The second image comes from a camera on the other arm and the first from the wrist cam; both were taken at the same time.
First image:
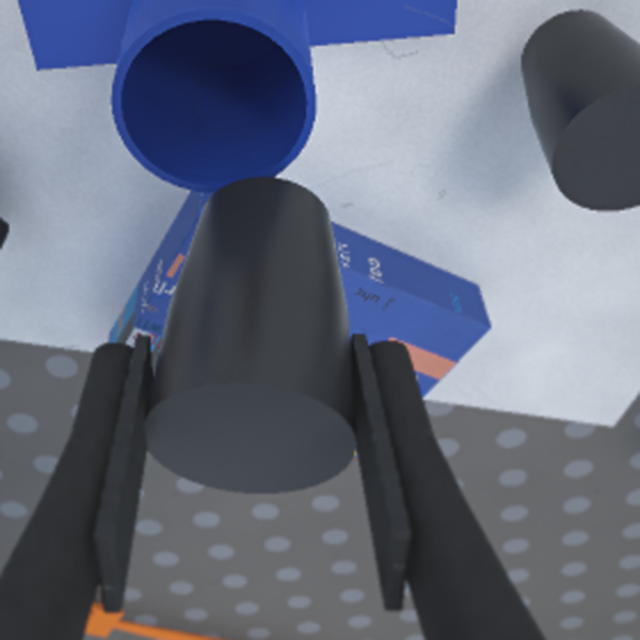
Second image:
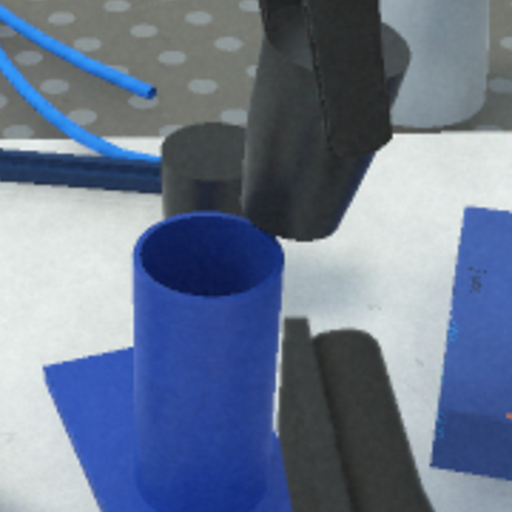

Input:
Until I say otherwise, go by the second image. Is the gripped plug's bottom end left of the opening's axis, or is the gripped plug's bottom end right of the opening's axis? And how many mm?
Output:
14.1 mm right
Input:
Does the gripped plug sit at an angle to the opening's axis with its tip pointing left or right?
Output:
Left
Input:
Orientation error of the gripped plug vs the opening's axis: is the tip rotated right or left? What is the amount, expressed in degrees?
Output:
9 degrees left
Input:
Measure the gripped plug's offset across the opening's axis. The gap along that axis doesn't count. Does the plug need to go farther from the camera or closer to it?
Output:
Closer to the camera, by 12.0 mm.
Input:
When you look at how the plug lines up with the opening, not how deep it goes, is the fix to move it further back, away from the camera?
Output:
No
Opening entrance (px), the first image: (214, 108)
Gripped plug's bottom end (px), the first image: (266, 225)
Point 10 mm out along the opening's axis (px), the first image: (212, 150)
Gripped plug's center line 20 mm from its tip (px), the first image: (257, 338)
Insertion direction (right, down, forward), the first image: [-0.01, -0.67, 0.75]
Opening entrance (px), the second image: (208, 254)
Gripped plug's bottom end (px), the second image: (290, 209)
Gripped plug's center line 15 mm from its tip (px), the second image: (309, 140)
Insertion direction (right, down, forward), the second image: [0.01, 0.81, 0.59]
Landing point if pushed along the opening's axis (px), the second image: (290, 219)
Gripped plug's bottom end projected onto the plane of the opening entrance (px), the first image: (265, 216)
